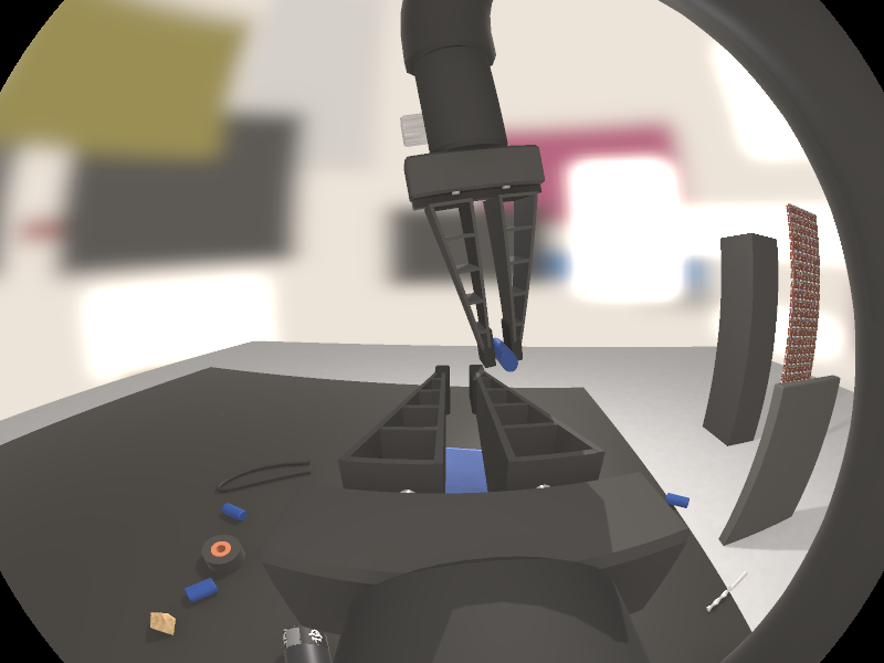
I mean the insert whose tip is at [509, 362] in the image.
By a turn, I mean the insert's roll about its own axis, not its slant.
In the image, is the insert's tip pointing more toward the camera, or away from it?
Toward
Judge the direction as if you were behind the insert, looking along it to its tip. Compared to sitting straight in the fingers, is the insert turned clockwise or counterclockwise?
Clockwise
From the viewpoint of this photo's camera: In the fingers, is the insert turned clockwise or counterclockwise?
Counterclockwise
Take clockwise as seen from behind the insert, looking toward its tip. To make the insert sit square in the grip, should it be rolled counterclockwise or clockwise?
Counterclockwise
